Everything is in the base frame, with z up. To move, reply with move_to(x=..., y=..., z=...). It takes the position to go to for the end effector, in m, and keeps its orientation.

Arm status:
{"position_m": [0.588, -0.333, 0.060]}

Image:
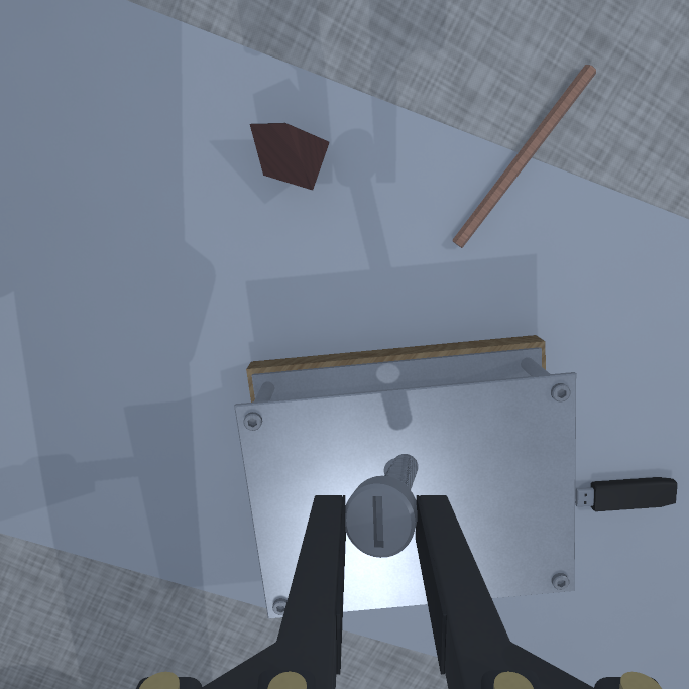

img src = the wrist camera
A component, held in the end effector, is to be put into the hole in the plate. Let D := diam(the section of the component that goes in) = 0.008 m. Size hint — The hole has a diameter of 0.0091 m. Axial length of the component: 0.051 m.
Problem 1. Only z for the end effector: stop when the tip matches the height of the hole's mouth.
move_to(x=0.588, y=-0.333, z=0.048)
